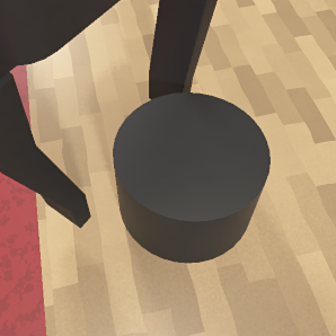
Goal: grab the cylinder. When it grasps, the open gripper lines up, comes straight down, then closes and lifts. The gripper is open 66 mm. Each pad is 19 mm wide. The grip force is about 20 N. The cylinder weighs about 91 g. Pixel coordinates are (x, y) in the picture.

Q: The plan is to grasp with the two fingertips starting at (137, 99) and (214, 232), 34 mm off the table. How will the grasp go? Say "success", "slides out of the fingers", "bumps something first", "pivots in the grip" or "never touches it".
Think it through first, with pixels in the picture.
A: Way in: clear.
The fingers overlap it by 4 mm from their tips.
Width at the pads: 58 mm
Once gripped, the pads press on it head-on.
Weight: about 91 g
Center of mass: (187, 176), 7 mm horizontally from the middle of where it's gripped
The pads can hold that.
Answer: success
